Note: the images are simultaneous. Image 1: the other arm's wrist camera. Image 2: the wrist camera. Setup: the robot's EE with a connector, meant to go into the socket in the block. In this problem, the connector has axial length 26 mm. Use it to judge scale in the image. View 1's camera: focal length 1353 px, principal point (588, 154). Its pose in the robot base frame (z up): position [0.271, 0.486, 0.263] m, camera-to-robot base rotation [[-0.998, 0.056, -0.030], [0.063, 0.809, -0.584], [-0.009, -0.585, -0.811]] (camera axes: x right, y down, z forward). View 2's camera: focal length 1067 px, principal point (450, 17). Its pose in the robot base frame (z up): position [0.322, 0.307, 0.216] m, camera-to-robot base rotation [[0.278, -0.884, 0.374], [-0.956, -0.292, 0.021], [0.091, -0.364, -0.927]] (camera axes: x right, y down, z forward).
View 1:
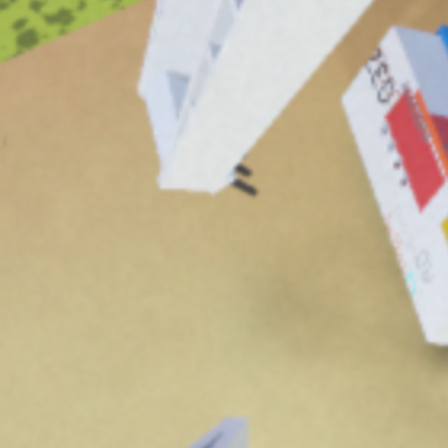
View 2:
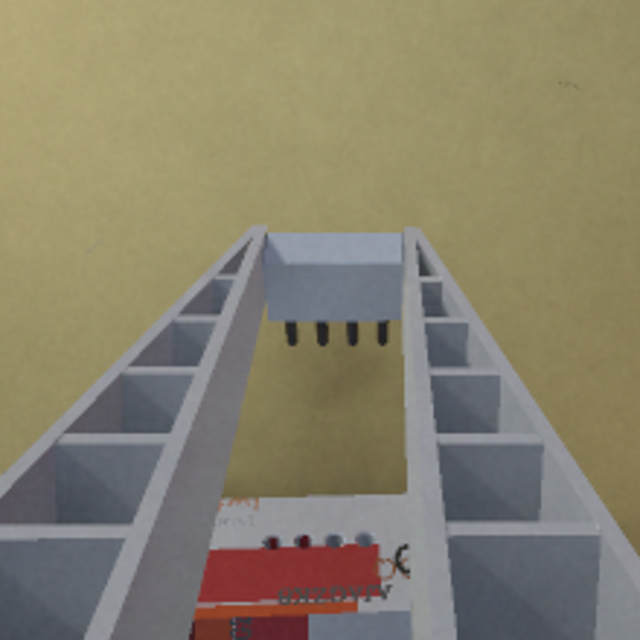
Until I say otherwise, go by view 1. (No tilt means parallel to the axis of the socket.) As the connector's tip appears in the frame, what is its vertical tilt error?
Tip tilted down

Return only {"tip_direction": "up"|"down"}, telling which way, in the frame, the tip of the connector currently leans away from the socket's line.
{"tip_direction": "down"}

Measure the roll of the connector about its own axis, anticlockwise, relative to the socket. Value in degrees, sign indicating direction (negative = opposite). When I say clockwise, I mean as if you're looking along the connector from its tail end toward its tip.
-2

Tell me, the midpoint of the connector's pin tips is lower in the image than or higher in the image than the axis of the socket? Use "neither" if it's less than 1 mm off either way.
lower

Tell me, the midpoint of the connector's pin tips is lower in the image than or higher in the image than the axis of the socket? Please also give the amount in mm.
6.8 mm lower

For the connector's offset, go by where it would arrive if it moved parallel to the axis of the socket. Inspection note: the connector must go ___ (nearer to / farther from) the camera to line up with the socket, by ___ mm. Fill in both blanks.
Nearer to, 10.7 mm

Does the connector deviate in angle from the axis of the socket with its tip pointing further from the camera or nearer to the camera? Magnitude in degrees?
19° further

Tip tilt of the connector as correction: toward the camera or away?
As correction, the tip should be tilted 19° toward the camera.

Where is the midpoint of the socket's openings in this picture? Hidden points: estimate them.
(393, 153)

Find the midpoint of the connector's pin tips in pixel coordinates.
(246, 164)

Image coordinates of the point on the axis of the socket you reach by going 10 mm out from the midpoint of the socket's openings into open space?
(355, 147)

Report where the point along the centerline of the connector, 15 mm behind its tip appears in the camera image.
(199, 138)

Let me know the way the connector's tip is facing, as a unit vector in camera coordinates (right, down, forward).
[0.43, 0.36, 0.83]

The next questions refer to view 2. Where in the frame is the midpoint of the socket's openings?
(319, 540)

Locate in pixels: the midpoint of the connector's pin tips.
(337, 340)

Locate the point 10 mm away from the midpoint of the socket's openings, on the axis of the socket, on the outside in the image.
(319, 490)

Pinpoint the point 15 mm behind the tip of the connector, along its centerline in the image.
(335, 289)

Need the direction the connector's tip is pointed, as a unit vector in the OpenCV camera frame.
[-0.05, 0.75, 0.66]

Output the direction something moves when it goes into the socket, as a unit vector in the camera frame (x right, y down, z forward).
[-0.04, 0.96, 0.28]

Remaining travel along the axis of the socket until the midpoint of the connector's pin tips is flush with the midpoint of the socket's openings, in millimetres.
29.8 mm

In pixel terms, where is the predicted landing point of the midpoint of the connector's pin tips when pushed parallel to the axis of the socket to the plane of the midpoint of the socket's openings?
(336, 487)

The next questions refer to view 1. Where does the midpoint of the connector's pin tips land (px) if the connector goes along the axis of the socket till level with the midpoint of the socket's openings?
(363, 179)
